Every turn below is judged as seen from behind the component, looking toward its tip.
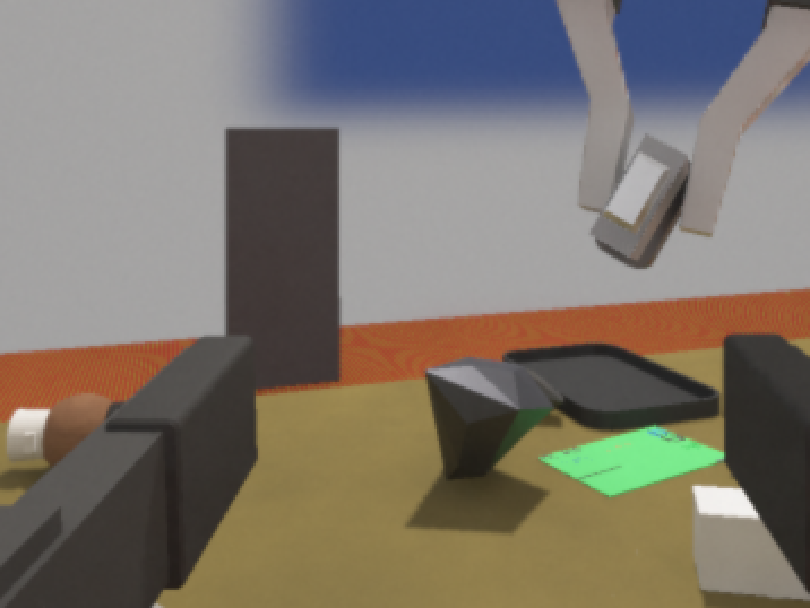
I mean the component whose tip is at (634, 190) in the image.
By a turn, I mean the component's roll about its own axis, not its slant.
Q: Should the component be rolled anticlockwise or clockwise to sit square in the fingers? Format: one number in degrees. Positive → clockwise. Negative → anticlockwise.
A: +18
